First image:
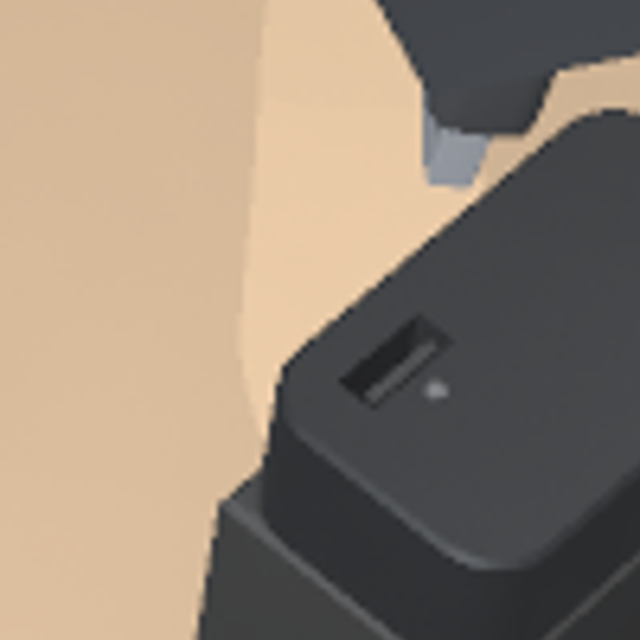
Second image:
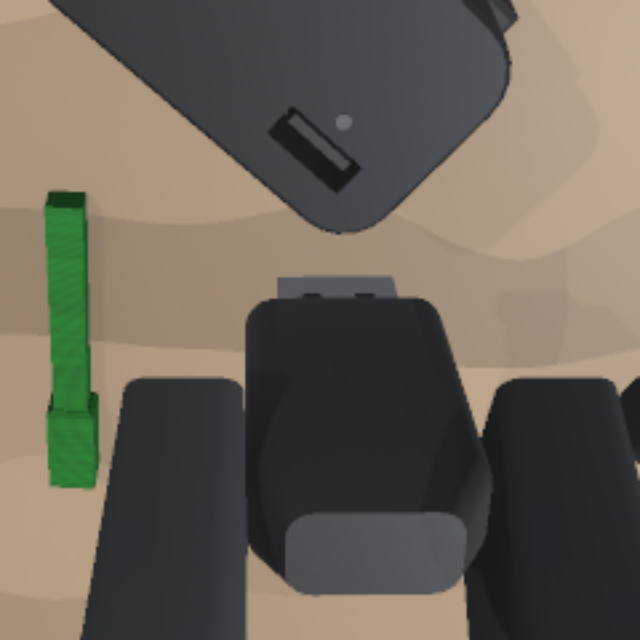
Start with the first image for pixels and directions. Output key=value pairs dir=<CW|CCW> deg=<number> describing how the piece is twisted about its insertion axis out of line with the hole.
dir=CCW deg=41.9

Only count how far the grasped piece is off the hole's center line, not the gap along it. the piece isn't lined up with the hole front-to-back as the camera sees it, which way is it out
forward, toward the camera

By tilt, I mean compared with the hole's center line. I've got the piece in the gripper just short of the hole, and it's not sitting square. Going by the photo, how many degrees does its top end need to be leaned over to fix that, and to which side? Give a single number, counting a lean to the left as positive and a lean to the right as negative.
6.7°

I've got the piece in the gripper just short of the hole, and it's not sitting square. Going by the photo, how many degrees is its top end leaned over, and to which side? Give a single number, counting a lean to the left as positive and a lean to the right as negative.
-6.7°
